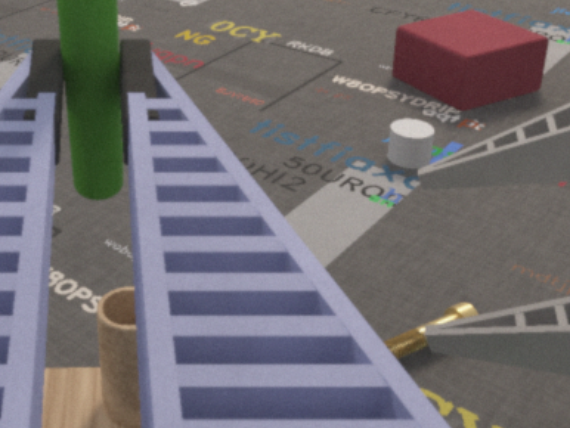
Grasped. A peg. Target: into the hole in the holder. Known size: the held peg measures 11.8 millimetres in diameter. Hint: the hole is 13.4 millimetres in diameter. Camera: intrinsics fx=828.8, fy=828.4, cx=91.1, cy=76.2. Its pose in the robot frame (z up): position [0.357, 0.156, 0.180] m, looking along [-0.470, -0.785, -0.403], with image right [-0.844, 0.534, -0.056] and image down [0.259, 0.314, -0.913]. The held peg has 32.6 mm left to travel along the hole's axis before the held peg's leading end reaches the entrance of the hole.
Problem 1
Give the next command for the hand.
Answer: Tilt the peg's top 17 degrees to the far side, pivoting on its tip. Shift the peg 5.8 mm right and 5.8 mm to the near side. Then slide it straight in.
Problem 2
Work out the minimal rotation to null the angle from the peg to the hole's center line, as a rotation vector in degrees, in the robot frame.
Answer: [15, -9, 0]
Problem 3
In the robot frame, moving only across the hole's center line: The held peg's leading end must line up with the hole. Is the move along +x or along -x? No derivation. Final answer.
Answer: -x
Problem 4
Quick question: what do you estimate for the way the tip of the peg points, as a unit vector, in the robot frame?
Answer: [-0.15, -0.25, -0.96]
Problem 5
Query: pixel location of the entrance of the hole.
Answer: (129,307)
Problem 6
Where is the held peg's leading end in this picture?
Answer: (98,181)
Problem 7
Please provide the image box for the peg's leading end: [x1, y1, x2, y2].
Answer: [73, 162, 123, 200]
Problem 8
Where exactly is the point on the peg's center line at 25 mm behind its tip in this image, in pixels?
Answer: (93,103)
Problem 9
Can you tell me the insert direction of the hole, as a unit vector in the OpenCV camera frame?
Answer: [0.06, 0.91, 0.40]
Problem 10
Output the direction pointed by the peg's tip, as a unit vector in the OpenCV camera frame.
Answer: [0.05, 0.75, 0.65]
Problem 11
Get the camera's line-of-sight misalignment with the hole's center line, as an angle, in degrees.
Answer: 51 degrees
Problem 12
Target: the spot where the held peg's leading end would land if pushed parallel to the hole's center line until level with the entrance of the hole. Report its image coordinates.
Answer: (105,293)
